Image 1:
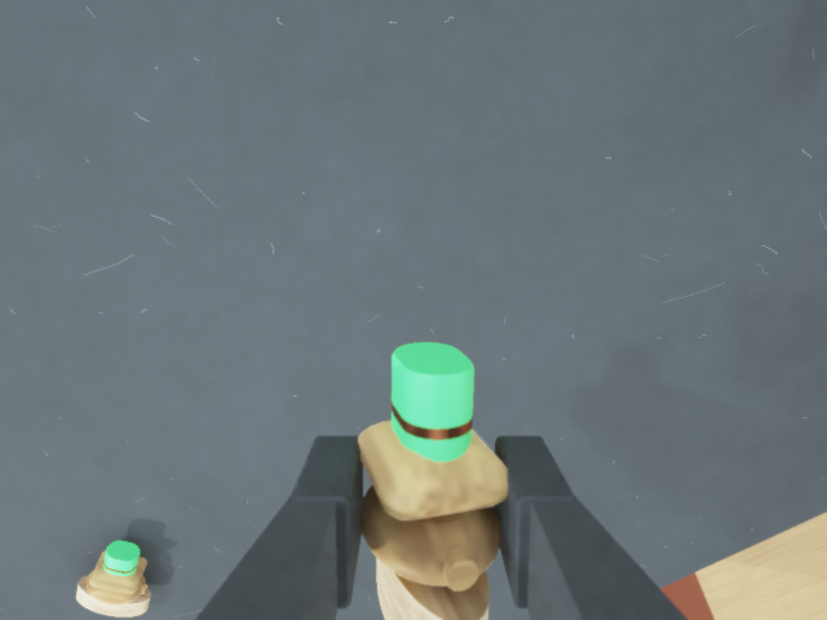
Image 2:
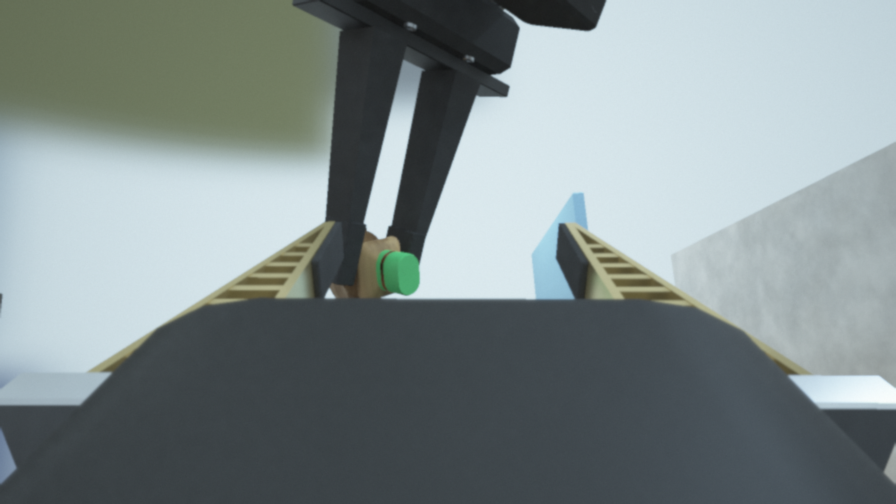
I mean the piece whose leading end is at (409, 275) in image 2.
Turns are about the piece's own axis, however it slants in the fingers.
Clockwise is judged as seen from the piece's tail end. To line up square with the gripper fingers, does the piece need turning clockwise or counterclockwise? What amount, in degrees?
17° counterclockwise
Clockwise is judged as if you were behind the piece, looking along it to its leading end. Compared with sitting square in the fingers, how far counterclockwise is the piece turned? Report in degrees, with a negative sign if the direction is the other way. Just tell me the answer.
-17
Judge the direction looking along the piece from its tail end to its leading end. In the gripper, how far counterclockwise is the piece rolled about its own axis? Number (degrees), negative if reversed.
-17
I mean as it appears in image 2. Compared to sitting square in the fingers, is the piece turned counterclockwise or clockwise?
Counterclockwise
